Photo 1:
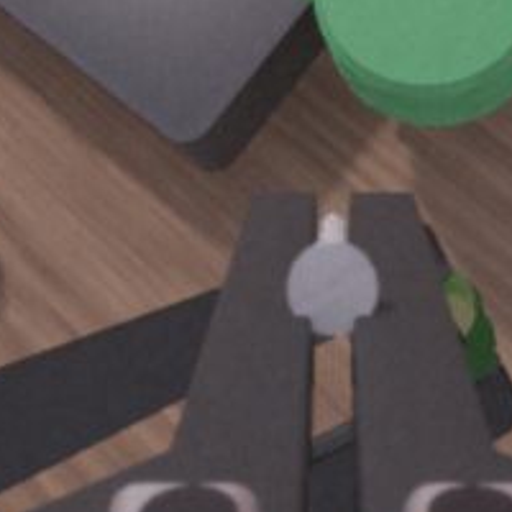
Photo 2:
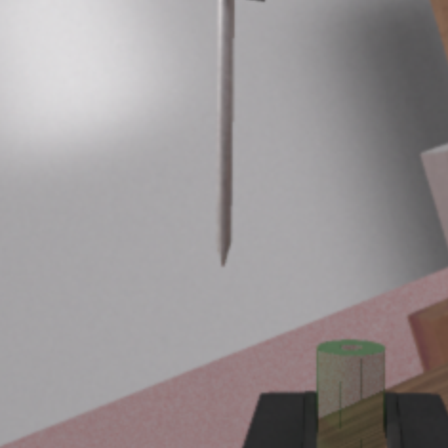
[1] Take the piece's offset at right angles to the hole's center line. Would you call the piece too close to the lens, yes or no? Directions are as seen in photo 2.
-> Yes
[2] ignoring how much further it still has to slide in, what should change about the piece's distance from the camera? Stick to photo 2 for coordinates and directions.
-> make it farther
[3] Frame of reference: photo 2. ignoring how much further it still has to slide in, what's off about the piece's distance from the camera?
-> it's too close
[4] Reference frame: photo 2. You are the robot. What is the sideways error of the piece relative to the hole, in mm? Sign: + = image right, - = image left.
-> -21.2 mm
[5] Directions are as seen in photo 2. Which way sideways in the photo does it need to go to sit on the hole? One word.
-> right
